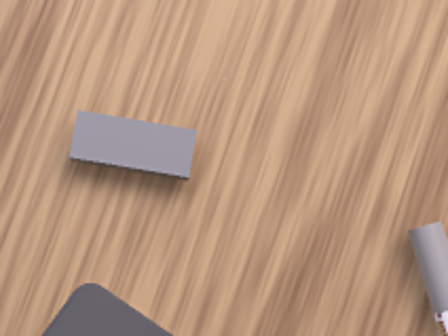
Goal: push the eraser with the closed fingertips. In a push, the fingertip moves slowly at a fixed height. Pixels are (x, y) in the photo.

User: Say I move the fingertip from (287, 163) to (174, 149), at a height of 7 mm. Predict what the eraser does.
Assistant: It slides along with almost no turn.
